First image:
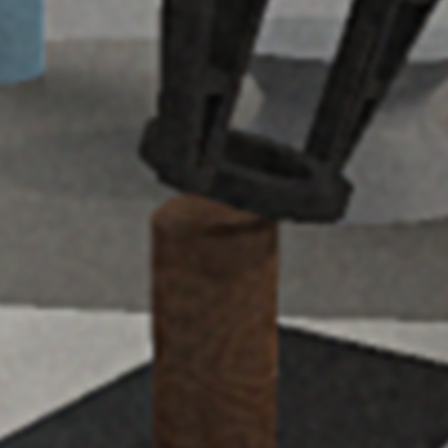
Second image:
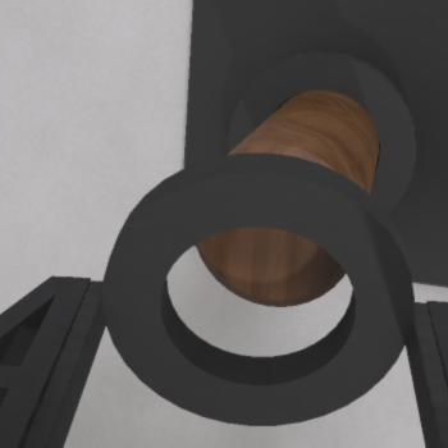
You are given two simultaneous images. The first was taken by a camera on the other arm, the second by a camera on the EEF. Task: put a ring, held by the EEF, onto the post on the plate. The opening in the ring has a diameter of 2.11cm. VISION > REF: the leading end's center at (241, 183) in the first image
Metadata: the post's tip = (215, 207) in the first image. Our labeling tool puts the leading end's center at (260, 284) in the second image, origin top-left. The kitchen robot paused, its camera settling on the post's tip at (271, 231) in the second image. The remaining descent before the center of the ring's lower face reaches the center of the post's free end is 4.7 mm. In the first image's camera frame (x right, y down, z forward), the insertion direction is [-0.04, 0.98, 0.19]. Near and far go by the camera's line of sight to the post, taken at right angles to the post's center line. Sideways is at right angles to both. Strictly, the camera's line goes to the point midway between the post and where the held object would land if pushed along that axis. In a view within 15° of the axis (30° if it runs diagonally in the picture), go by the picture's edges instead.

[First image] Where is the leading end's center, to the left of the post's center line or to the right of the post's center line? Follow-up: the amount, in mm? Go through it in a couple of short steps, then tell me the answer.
Leading end at (241, 183), post at (215, 207)
Gap along the axis ≈ 4.7 mm
Pushed straight on, it lands at (240, 212)
Its miss has a component of 25.2 px right
Scale that way ≈ 6.4 px/mm
Offset = 25.2 / 6.4 = 3.9 mm
=> 3.9 mm right

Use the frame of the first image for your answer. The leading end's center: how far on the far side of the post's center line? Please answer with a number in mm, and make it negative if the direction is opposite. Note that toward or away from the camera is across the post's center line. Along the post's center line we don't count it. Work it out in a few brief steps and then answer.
The first image: leading end at (241, 183), post at (215, 207)
The second image: leading end at (260, 284), post at (271, 231)
Let g be the gap along the axis, d the offset away from the first image's camera, and s the offset to the right in the first image
s ≈ 3.9 mm
In the first image it looks 3.8 mm out along the axis: 0.96 g + 0.28 d = 3.8
In the second image it looks 5.8 mm out along the axis: 0.37 g - 0.78 d + 0.5 s = 5.8
Solving: g = 4.7 mm, d = -2.7 mm
=> -2.7

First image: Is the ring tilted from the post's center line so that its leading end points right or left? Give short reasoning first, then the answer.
Leading end at (241, 183)
10 mm back along its center line: (260, 122)
If it were straight, that would be at (242, 119)
The difference has a component of 18.2 px right
At about 6.55 px/mm, that's 18.2 / 6.55 = 2.8 mm
Its tail end leans asin(2.8 / 10) = 16° that way, so its leading end points left
=> Left
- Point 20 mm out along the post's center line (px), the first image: (217, 82)
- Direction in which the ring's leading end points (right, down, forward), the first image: [-0.31, 0.94, 0.13]
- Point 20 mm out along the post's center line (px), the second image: (231, 300)
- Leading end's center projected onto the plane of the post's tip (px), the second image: (268, 268)

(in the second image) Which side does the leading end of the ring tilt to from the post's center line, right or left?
Left

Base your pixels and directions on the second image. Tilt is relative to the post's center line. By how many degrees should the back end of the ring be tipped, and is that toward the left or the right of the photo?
14°, toward the left.
